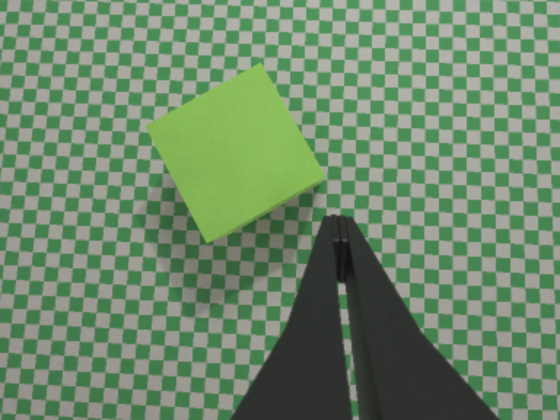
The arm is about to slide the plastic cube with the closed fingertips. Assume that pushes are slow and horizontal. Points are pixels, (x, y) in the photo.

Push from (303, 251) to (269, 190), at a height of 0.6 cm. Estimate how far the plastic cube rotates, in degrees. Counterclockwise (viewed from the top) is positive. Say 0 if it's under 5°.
0

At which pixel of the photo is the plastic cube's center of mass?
(243, 157)

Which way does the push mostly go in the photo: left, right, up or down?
up
